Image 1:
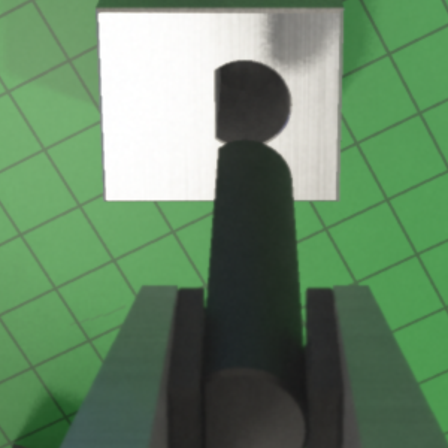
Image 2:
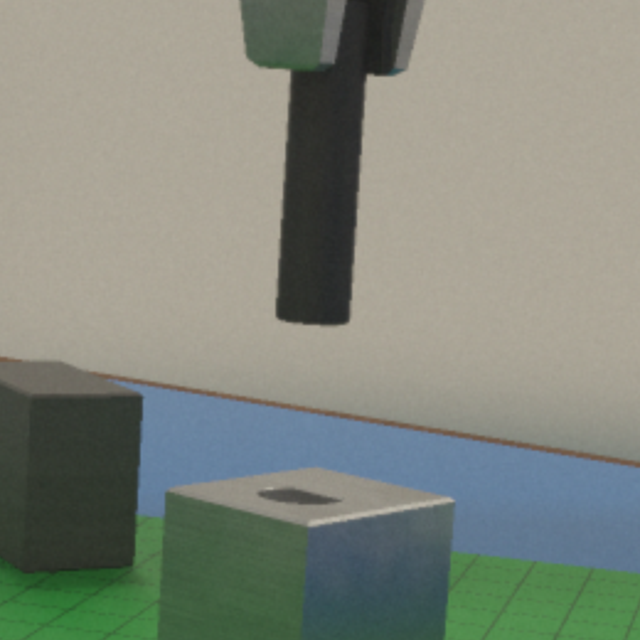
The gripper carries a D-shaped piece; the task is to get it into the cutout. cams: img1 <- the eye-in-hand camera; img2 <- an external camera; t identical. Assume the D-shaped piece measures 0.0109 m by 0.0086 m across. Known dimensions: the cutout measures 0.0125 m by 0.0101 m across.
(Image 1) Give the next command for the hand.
It's lined up and straight, so push it straight in.
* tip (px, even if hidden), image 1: (245, 182)
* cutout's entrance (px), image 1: (244, 104)
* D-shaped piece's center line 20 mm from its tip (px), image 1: (243, 267)
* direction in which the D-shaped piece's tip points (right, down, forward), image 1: [0.00, -0.30, 0.95]
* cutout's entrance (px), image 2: (300, 495)
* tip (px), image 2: (312, 321)
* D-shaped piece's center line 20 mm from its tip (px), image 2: (321, 183)
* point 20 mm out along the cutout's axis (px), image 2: (309, 360)
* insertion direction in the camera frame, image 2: [-0.07, 0.99, 0.13]
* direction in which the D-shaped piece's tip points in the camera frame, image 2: [-0.07, 0.99, 0.13]
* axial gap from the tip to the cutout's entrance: 25.9 mm
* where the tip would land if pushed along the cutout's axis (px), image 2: (301, 496)
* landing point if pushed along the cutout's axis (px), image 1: (246, 101)
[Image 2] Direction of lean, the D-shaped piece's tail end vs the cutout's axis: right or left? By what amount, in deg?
0°
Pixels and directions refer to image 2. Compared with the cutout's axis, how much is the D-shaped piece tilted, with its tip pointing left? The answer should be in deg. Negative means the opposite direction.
0
